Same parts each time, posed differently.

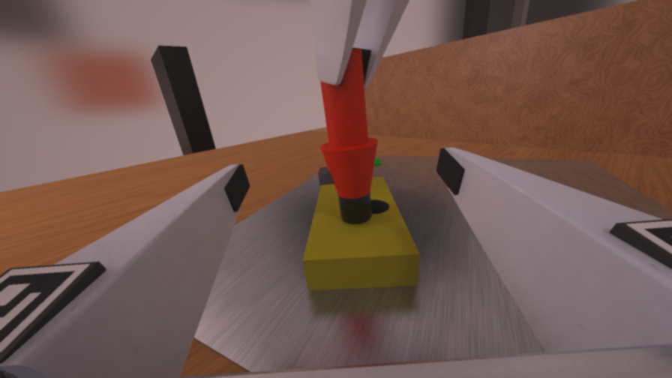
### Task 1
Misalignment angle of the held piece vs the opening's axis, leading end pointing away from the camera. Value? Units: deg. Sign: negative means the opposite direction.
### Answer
1
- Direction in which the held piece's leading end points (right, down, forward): [0.13, 0.92, 0.38]

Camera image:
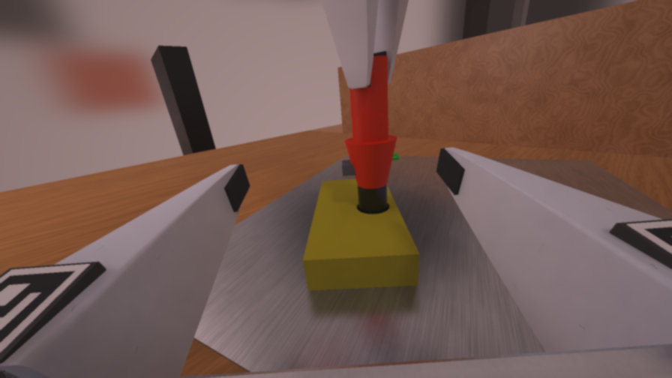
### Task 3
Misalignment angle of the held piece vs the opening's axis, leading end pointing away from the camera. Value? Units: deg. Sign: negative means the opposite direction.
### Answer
0
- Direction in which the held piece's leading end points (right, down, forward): [0.09, 0.92, 0.37]

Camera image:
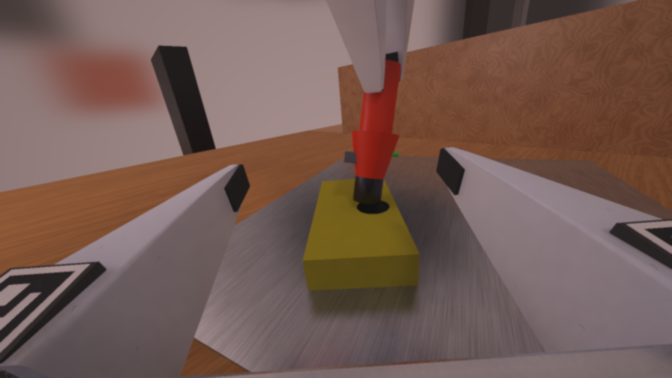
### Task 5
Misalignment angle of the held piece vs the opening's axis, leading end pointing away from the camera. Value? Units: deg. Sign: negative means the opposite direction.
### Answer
-15
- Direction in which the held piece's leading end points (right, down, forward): [-0.11, 0.98, 0.15]

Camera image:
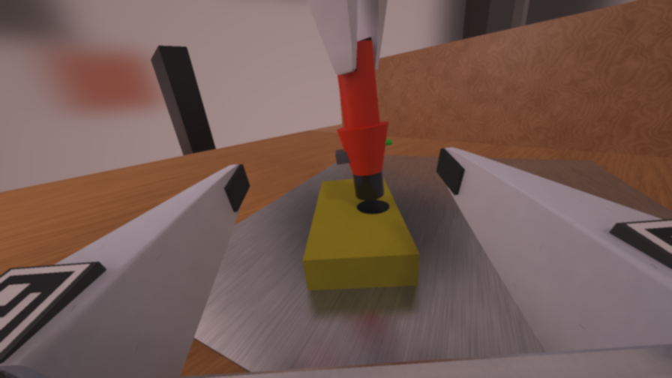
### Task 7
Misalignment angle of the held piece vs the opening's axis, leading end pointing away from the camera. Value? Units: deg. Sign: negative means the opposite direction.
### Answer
-2
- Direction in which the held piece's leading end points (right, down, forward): [0.15, 0.93, 0.33]

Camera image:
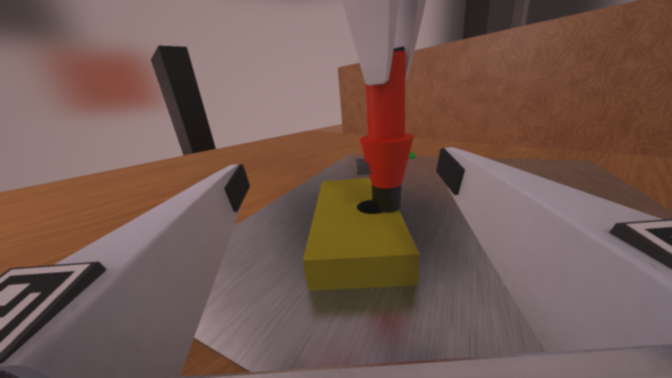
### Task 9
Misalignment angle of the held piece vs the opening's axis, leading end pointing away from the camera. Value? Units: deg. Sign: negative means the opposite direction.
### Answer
0
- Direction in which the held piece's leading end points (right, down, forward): [0.09, 0.92, 0.37]

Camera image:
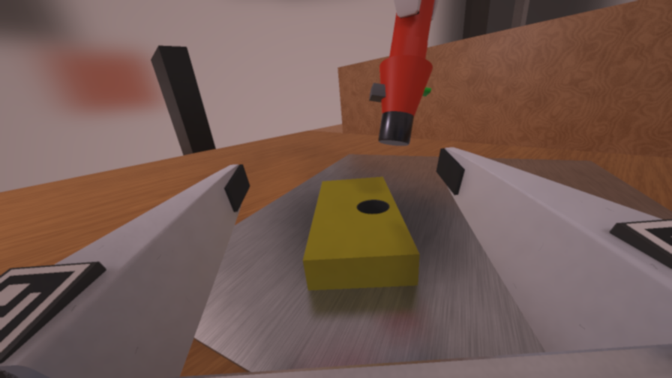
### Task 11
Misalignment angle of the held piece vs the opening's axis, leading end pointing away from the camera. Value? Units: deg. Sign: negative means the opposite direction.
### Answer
-21
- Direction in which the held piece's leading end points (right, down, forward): [-0.14, 0.99, 0.06]

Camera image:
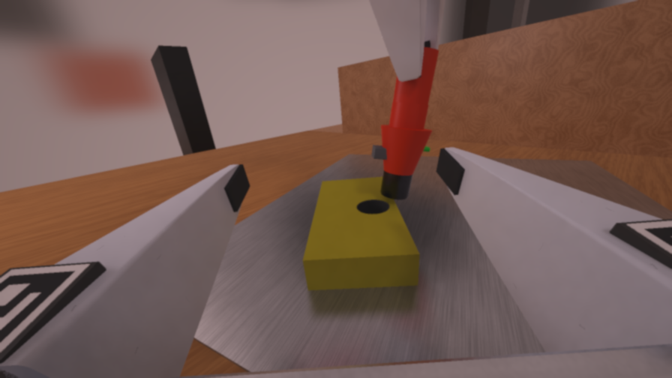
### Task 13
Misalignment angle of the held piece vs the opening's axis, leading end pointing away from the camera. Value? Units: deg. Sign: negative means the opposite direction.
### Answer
-4
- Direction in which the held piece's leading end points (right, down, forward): [-0.08, 0.94, 0.33]

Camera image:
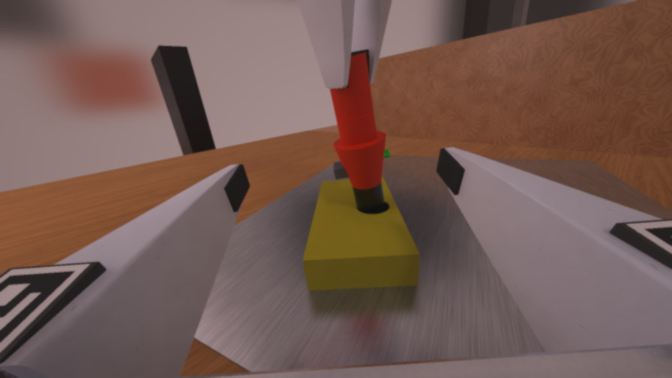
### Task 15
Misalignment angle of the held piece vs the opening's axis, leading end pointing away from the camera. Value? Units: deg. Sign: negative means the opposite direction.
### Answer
8
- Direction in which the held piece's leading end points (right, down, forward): [0.21, 0.86, 0.47]
